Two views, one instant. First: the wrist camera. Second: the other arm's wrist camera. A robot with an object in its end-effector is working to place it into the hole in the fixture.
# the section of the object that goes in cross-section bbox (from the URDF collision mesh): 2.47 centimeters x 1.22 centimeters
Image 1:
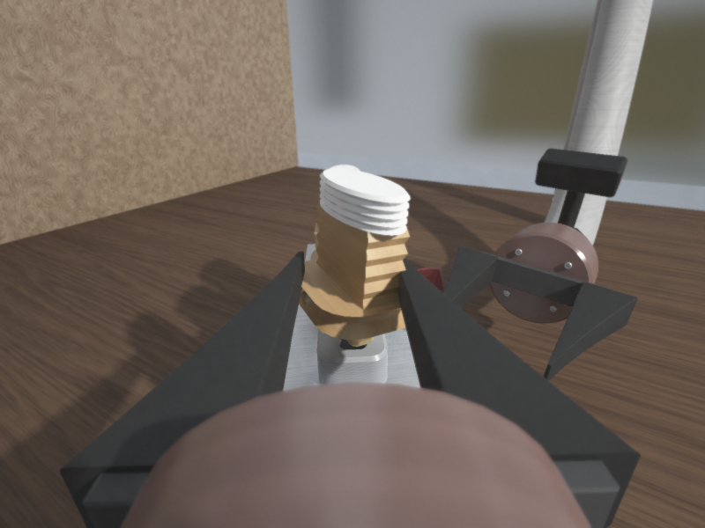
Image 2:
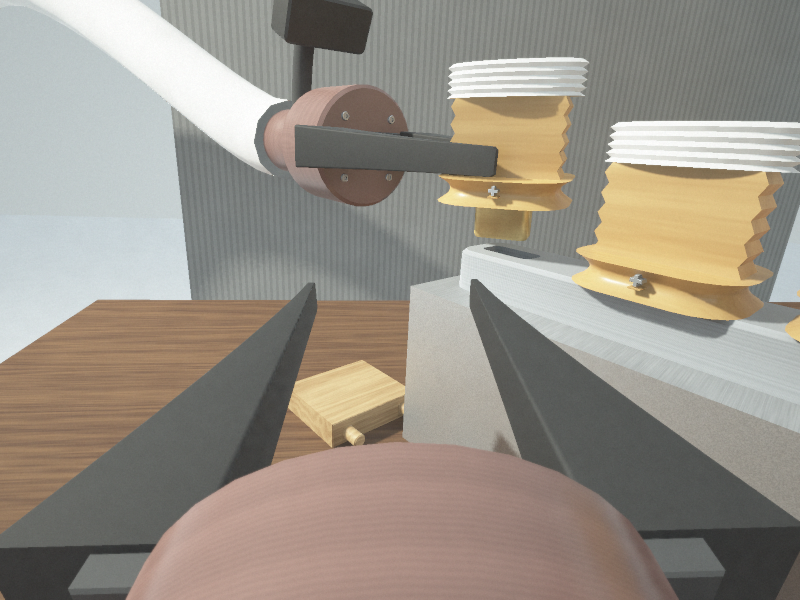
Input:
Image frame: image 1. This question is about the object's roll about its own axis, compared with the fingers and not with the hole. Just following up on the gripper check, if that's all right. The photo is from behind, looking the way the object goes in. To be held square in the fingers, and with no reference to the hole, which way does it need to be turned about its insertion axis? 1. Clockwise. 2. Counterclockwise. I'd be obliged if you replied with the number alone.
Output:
1
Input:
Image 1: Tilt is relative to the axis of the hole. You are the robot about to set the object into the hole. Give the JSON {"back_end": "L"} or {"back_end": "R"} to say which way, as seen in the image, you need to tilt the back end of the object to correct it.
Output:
{"back_end": "L"}
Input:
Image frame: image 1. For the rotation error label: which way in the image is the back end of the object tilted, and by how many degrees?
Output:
Right, 4°
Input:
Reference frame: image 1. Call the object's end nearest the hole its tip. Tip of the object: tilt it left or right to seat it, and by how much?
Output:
Right by 4°
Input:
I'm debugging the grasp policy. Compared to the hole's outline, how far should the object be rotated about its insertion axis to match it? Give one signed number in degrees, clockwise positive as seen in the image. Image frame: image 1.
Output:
25°
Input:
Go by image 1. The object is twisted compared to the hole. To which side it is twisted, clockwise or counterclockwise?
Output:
Counterclockwise
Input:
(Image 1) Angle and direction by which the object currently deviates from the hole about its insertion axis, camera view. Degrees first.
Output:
25° counterclockwise
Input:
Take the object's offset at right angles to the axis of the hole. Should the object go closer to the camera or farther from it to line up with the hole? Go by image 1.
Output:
Farther
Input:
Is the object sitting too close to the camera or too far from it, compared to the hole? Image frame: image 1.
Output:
Too close
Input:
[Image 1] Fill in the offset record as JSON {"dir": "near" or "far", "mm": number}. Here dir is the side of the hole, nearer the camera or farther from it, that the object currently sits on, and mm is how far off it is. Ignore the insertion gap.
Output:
{"dir": "near", "mm": 6.6}
